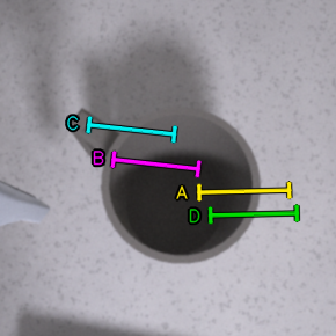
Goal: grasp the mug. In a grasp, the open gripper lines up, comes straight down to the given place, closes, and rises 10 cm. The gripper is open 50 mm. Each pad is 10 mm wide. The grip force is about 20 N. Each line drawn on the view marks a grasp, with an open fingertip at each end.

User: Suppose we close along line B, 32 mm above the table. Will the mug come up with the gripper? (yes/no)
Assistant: no
